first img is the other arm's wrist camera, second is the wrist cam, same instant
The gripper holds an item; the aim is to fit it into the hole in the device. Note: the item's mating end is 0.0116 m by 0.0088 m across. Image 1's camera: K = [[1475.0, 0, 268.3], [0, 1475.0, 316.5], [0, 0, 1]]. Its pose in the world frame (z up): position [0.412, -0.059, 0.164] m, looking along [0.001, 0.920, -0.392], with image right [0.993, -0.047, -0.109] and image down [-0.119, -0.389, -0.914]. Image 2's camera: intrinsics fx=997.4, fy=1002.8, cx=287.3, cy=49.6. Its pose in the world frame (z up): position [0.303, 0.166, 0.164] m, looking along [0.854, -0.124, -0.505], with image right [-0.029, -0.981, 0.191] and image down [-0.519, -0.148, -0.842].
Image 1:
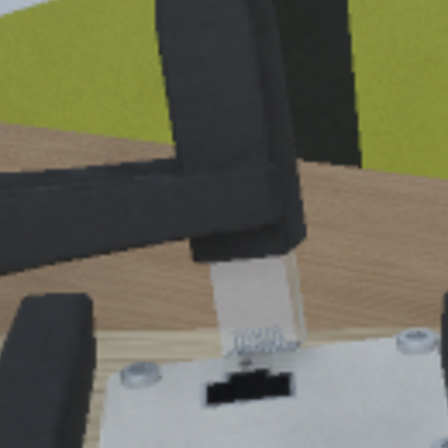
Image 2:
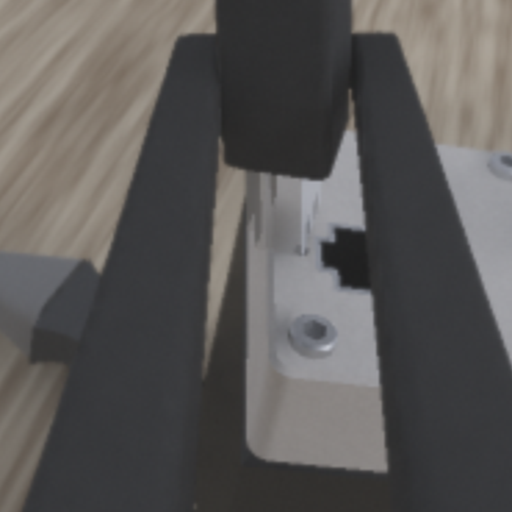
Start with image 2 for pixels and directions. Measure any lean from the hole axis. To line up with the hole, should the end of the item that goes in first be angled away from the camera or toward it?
toward
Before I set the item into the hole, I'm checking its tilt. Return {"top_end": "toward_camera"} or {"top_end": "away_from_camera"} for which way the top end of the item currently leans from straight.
{"top_end": "toward_camera"}
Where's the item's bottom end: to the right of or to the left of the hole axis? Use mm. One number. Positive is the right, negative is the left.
-11.0
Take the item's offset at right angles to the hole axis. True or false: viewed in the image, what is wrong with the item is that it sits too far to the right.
False
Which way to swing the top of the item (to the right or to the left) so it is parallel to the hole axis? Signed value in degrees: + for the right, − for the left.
11
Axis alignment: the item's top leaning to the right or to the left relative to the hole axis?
Left
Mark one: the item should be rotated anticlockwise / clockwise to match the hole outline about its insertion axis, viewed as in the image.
anticlockwise
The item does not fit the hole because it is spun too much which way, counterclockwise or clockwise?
clockwise
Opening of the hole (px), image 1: (248, 390)
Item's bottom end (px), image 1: (265, 348)
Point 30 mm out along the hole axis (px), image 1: (223, 195)
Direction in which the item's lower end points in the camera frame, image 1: [0.14, 0.97, 0.20]
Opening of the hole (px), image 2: (361, 259)
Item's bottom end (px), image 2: (289, 225)
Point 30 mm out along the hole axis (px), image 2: (415, 82)
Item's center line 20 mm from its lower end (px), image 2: (287, 111)
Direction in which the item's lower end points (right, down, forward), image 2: [0.01, 0.84, 0.54]
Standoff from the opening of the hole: 1.6 mm
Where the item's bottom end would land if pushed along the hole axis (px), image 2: (286, 234)
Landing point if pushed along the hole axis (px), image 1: (266, 357)
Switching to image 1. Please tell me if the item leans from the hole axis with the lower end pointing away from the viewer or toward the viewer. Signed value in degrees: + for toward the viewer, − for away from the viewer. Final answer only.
12
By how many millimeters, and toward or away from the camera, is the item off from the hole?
10.5 mm away from the camera.
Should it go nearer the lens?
Yes
